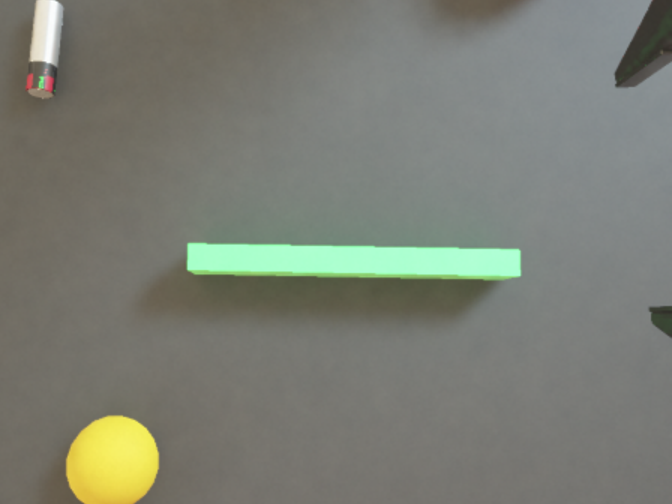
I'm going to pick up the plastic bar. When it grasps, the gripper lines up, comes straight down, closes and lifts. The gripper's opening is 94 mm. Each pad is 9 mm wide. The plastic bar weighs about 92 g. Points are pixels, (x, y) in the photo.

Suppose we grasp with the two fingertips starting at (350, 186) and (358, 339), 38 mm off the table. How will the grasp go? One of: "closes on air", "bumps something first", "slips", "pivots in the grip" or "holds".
closes on air
